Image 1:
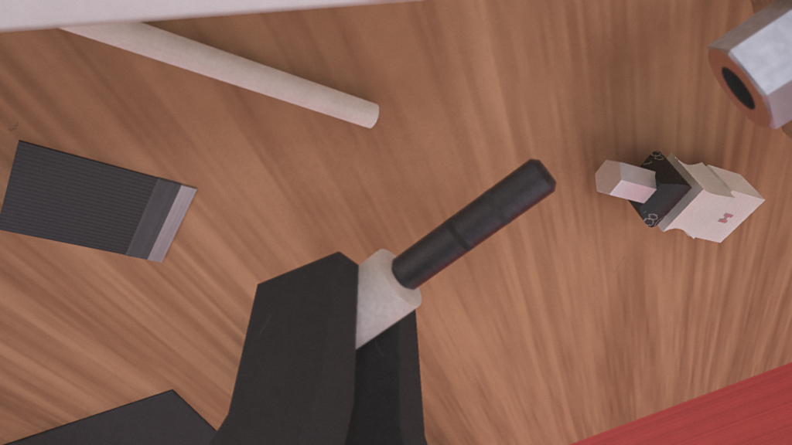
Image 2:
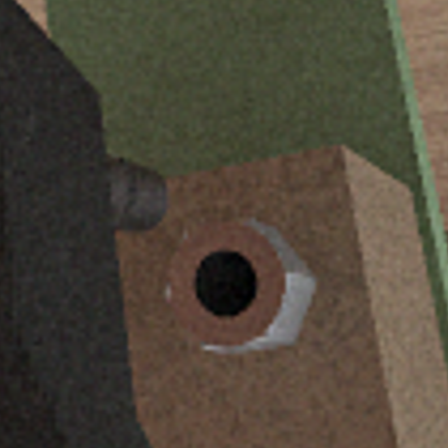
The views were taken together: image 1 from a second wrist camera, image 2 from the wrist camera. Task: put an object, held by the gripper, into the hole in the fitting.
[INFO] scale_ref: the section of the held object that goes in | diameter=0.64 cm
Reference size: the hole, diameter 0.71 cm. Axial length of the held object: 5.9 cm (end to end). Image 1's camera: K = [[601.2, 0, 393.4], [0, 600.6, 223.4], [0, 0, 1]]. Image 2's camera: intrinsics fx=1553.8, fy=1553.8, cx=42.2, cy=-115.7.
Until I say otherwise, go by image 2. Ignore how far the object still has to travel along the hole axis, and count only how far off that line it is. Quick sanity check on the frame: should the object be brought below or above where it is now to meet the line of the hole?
Below
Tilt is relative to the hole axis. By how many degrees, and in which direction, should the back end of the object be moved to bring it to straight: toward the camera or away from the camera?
2°, toward the camera
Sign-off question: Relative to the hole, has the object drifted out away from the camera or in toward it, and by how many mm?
Out away from the camera, 1.5 mm
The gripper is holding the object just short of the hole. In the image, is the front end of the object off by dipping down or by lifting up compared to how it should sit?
up
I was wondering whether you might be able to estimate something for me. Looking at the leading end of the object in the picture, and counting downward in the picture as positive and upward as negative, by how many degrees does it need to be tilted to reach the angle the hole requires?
+2°
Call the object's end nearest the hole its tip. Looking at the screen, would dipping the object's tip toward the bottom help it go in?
Yes
